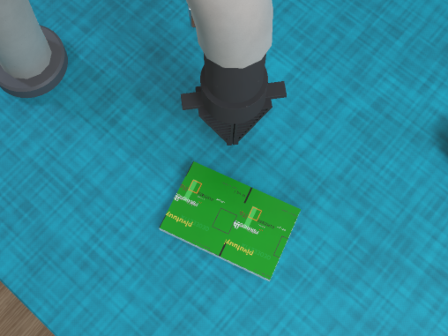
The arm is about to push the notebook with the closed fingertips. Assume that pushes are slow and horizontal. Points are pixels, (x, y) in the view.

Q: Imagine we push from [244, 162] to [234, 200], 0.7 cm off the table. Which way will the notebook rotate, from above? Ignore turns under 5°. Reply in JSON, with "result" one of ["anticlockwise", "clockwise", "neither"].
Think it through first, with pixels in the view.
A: In the view, it goes mostly down.
The center of mass is at [230, 219].
The push's line passes through the center of mass.
Pushing down, through the center of mass, slides it with almost no turn.
Answer: {"result": "neither"}
